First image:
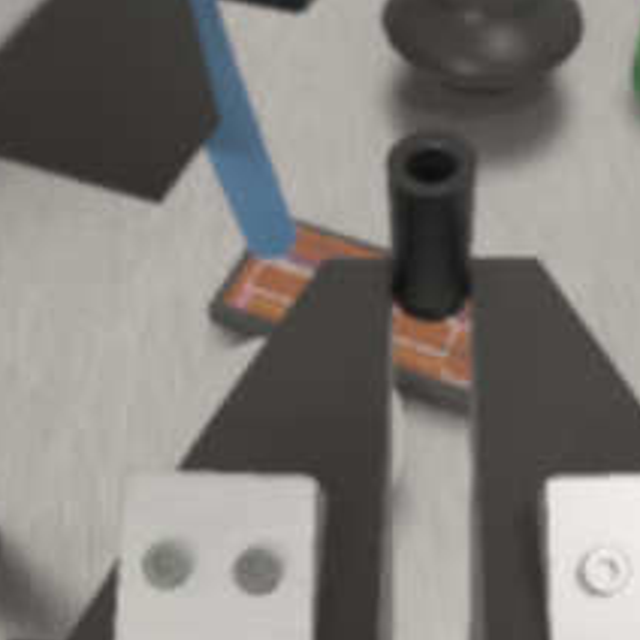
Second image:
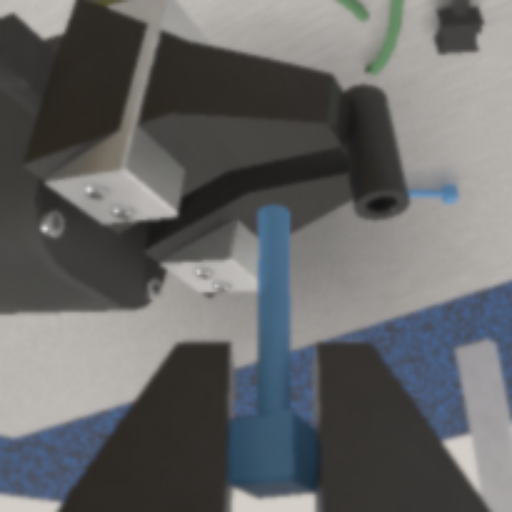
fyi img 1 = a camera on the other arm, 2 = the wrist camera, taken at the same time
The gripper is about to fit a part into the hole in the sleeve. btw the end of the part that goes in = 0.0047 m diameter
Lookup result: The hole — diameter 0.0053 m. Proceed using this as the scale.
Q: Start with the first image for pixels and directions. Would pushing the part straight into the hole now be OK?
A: Not yet. Swing the part's rear end 6° right and 3° to the far side, pivoting on its tip. Shift the part 16.1 mm right and 12.0 mm to the far side. Then push it straight in.
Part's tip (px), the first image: (271, 238)
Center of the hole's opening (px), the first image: (431, 162)
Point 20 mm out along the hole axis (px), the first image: (431, 5)
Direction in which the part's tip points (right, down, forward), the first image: [0.09, 0.58, 0.81]
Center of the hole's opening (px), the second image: (382, 205)
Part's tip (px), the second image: (274, 213)
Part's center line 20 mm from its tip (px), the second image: (273, 332)
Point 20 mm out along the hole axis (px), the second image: (402, 315)
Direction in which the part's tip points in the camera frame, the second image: [0.00, -0.91, 0.42]
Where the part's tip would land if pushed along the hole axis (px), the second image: (271, 189)
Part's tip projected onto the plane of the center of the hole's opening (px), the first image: (278, 268)
